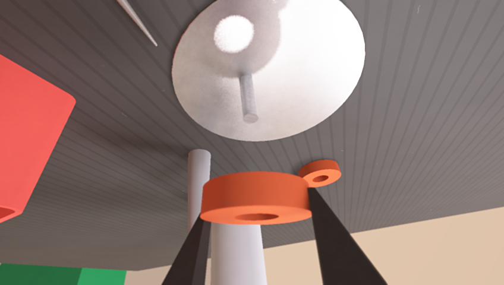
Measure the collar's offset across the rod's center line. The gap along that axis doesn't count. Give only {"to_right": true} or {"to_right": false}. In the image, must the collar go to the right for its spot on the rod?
{"to_right": true}
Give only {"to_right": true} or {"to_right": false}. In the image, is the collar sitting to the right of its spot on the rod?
{"to_right": false}
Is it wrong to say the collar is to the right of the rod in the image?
Yes
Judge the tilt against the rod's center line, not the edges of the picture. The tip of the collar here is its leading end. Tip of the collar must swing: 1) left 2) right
1
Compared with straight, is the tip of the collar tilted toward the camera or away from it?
The tip is tilted 7° toward the camera.
